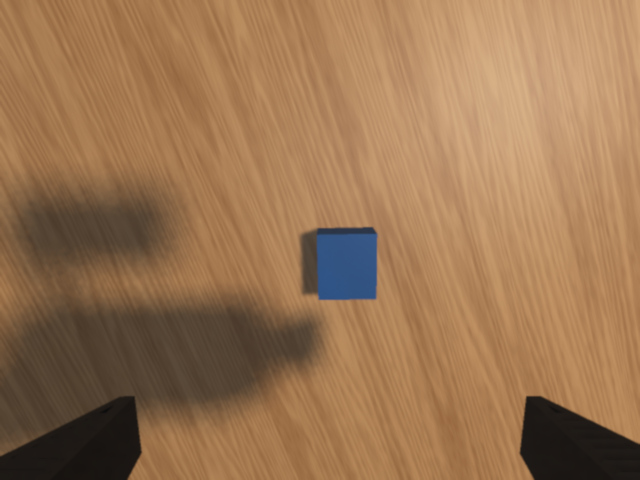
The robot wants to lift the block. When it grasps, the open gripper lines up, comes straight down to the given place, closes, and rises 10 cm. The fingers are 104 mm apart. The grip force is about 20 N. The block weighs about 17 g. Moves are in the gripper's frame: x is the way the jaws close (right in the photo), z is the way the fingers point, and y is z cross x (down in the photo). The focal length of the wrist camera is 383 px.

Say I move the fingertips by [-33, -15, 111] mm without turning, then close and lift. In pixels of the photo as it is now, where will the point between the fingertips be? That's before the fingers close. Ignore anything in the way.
[268, 262]

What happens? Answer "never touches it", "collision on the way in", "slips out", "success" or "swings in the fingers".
collision on the way in
